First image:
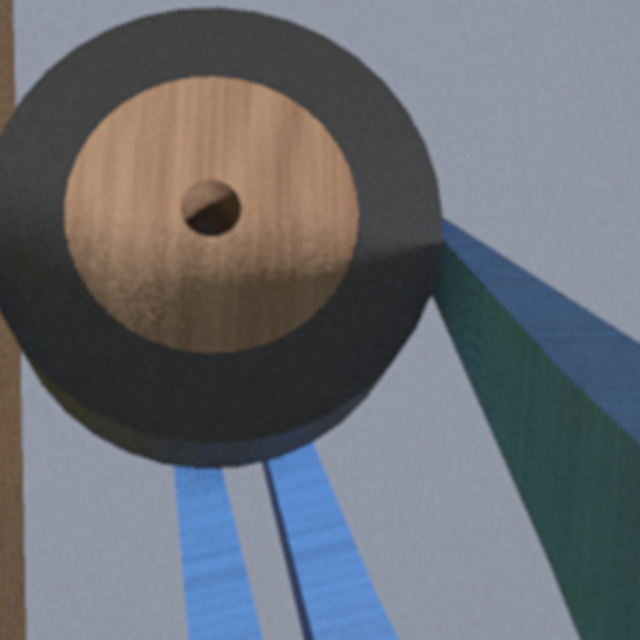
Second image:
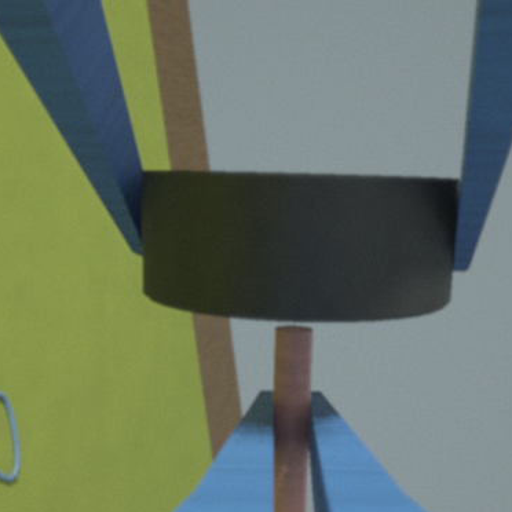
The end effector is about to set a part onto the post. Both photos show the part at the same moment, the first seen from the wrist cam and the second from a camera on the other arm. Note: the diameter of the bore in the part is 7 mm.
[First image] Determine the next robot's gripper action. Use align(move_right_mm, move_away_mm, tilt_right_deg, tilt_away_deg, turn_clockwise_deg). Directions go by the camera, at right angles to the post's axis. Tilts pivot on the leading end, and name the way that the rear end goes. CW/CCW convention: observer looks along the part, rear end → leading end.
align(0.0, 0.0, 0, 0, 0)
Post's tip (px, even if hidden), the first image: (207, 276)
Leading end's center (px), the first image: (207, 262)
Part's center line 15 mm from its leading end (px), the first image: (210, 224)
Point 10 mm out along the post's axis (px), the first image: (208, 252)
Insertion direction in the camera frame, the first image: [0.00, 0.39, 0.92]
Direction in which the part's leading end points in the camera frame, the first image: [0.00, 0.39, 0.92]
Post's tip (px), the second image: (294, 328)
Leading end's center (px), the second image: (295, 295)
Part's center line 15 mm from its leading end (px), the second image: (298, 207)
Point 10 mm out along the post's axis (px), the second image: (296, 271)
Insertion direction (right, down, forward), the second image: [-0.03, 0.98, 0.20]
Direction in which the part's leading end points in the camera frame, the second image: [-0.03, 0.98, 0.20]
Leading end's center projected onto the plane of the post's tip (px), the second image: (294, 328)
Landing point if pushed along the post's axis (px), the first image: (207, 276)
